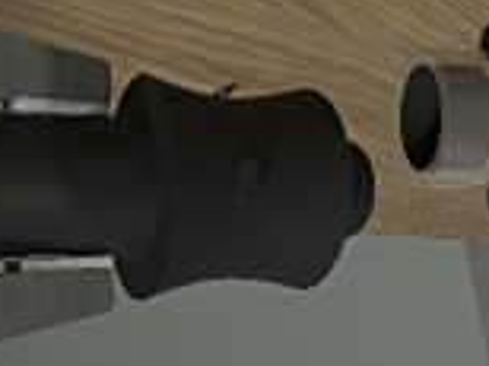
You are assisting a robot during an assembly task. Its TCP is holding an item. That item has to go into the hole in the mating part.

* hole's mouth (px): x=419, y=117
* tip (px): x=348, y=189
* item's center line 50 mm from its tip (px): x=37, y=186
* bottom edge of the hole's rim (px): x=420, y=171
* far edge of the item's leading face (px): x=324, y=187
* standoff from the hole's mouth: 9.8 mm
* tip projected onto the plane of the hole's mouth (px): x=404, y=187
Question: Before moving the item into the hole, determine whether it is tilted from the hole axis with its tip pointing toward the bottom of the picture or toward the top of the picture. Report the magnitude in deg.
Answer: down, 3°
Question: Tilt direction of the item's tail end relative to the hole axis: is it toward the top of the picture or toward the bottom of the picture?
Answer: up
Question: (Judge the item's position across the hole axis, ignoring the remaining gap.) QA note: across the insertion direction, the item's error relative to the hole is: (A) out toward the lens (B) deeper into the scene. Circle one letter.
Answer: B
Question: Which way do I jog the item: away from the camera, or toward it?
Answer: toward
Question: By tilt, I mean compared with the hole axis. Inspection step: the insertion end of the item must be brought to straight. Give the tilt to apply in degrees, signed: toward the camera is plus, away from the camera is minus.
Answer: 16°
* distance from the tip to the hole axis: 12.8 mm
